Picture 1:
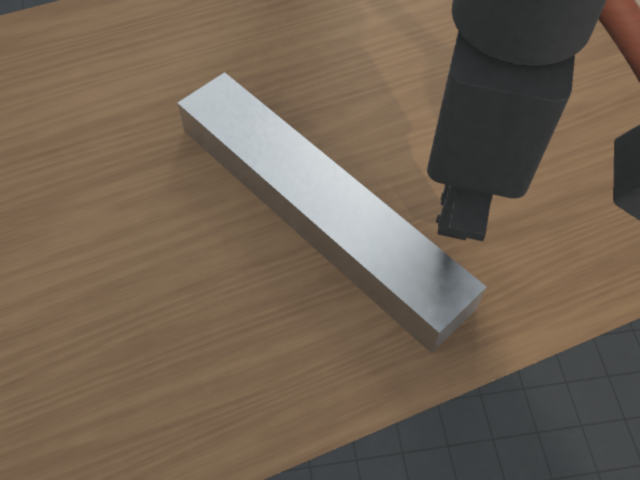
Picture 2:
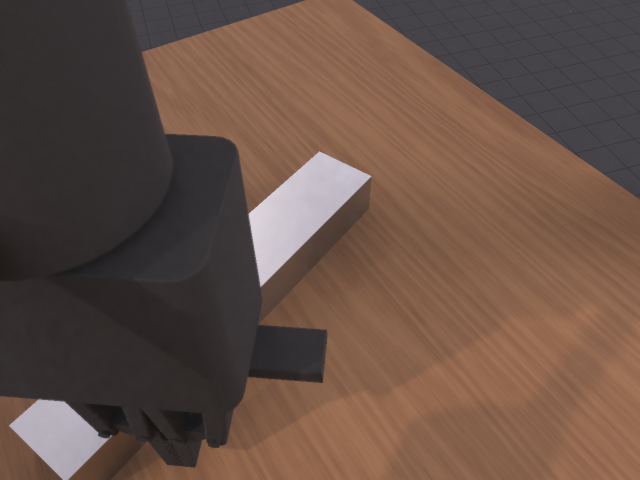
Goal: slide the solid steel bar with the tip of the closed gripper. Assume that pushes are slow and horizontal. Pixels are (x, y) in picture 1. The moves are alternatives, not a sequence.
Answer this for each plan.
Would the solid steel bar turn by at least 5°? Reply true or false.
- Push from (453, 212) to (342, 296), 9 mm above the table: true
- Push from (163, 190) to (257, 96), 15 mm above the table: true
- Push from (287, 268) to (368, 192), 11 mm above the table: true
